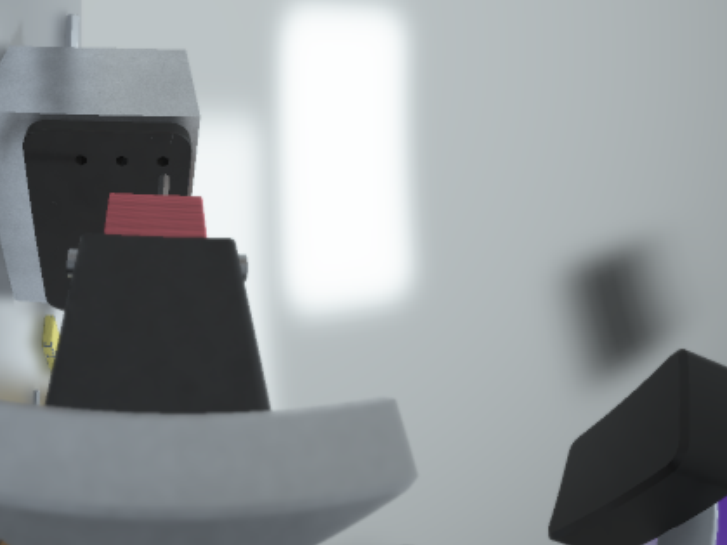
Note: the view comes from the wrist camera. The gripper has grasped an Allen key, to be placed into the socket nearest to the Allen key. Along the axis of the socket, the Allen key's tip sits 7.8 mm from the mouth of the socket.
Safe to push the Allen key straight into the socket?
Not yet. Tilt the Allen key's back end 5° right and 4° farther from the camera, pivoting on its tip. Move the Allen key 0.05 cm farther from the camera. Then slide it straight in.
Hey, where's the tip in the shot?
(164,177)
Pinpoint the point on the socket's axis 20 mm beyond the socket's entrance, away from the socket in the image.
(166,210)
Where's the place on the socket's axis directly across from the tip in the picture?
(164,179)
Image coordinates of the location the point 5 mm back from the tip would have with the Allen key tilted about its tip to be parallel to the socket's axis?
(165,190)
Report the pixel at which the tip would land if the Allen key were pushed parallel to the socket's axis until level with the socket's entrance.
(162,160)
